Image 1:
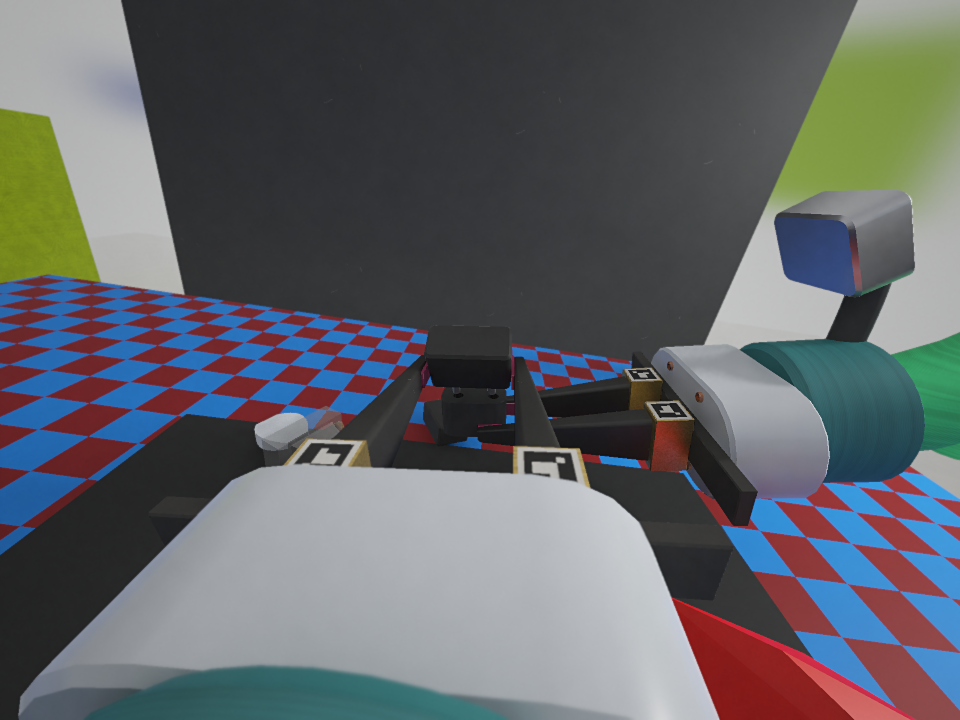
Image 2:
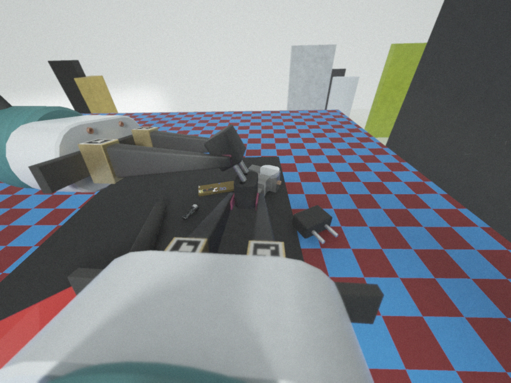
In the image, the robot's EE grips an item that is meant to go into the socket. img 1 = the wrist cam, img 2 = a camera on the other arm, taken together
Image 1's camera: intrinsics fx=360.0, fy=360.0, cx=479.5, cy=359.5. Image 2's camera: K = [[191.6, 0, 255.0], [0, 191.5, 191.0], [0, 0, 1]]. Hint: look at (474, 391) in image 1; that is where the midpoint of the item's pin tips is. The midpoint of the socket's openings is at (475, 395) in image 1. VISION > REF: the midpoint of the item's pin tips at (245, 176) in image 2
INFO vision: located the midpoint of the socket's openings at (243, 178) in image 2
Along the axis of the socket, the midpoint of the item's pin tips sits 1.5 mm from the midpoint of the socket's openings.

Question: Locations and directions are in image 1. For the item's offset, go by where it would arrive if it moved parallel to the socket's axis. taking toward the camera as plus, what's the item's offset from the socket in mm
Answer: -2.1 mm
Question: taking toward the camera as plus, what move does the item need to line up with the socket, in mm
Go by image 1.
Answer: +2.1 mm
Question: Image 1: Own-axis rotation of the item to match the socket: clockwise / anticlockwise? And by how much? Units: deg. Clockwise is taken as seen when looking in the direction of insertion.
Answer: 0 degrees
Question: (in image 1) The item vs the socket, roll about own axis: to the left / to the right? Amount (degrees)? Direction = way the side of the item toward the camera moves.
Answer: 0 degrees
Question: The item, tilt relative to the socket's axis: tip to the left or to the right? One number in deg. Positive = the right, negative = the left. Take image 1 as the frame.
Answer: 2
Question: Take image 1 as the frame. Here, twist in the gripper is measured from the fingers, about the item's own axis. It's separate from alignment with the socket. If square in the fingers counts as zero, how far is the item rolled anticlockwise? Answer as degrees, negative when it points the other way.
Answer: 0
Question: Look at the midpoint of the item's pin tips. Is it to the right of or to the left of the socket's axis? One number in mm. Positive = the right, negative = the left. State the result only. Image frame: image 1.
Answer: -0.8
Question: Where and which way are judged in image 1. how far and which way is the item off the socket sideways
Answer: 0.8 mm left
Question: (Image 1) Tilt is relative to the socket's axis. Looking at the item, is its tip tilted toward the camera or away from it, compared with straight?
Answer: away
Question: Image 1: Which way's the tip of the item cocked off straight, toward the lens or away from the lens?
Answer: Away
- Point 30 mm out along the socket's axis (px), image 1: (474, 343)
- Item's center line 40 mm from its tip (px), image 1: (469, 345)
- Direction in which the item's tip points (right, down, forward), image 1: [0.04, 0.59, 0.80]
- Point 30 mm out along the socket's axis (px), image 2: (242, 144)
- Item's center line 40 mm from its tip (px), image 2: (220, 136)
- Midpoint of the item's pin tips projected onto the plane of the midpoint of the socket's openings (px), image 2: (245, 178)
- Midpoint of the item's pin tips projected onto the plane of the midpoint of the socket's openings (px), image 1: (474, 393)
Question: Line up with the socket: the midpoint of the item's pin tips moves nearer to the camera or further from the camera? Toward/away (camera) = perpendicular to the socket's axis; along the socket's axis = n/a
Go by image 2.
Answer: Nearer
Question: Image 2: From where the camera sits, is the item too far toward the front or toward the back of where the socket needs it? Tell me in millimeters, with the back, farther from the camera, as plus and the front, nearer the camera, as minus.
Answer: +0.8 mm
